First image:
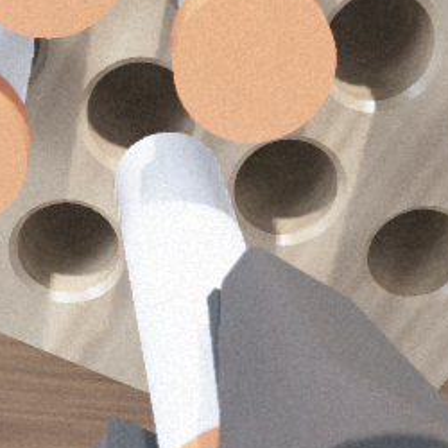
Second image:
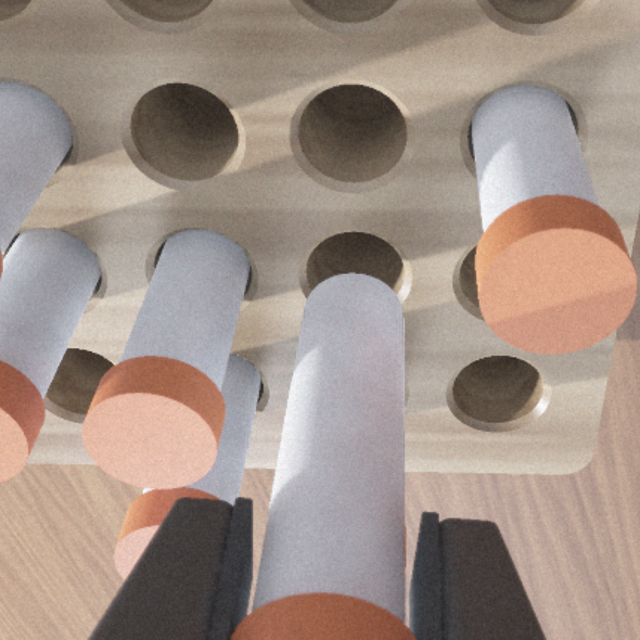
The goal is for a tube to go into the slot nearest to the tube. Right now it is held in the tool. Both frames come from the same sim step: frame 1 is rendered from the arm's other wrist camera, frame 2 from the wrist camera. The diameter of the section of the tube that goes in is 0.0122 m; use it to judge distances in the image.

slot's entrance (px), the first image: x=141, y=119
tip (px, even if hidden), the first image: x=166, y=177
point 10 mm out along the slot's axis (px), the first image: x=143, y=154
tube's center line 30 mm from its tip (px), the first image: x=205, y=334
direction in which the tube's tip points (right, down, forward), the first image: [-0.15, -0.64, 0.75]
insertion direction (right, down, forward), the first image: [-0.06, -0.60, 0.80]
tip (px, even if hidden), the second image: x=353, y=312
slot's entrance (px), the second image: x=355, y=277
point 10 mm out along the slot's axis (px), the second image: x=351, y=323
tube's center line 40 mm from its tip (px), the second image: x=333, y=557
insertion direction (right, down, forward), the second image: [0.04, -0.58, 0.81]
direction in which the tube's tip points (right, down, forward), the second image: [0.03, -0.49, 0.87]
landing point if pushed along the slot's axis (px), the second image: x=358, y=257
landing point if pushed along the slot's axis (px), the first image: x=163, y=134

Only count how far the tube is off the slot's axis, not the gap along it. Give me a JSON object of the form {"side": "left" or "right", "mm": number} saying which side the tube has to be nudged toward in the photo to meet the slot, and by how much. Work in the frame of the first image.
{"side": "left", "mm": 2.5}

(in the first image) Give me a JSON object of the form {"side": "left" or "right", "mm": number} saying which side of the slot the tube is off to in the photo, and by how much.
{"side": "right", "mm": 2.5}

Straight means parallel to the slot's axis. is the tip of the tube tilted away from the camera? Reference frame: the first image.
no

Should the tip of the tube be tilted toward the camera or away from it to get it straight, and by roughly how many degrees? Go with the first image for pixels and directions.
Away from the camera, 3.4°

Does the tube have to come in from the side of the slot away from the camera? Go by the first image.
Yes

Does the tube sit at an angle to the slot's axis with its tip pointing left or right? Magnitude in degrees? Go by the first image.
left, 5.1°

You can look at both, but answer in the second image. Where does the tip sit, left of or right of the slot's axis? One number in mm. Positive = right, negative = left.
0.2

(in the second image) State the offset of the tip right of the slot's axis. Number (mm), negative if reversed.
0.2
